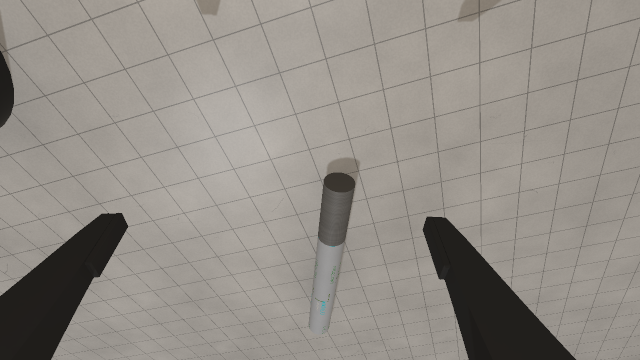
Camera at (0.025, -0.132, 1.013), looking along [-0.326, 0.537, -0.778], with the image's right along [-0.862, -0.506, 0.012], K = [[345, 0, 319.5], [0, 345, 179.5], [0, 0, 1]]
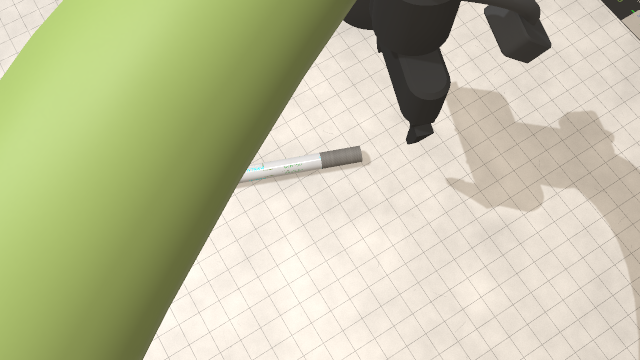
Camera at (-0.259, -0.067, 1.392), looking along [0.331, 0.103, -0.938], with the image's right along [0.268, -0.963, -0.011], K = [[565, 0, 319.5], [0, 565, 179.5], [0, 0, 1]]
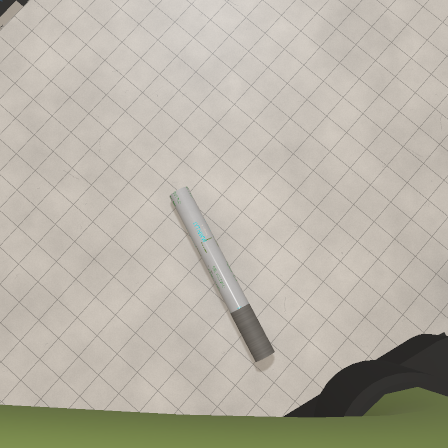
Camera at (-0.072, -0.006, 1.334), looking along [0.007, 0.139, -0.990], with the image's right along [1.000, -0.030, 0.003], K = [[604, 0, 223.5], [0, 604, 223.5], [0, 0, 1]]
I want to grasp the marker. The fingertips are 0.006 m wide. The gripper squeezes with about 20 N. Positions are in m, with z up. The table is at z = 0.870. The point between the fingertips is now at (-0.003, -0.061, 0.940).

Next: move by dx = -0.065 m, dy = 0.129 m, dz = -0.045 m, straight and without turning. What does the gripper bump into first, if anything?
Nothing

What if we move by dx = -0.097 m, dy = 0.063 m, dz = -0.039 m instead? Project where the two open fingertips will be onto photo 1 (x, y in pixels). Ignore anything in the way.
(308, 296) and (462, 297)

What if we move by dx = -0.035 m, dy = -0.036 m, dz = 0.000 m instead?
(283, 183) and (601, 187)

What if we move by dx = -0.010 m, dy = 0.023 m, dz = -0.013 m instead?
(155, 241) and (395, 243)
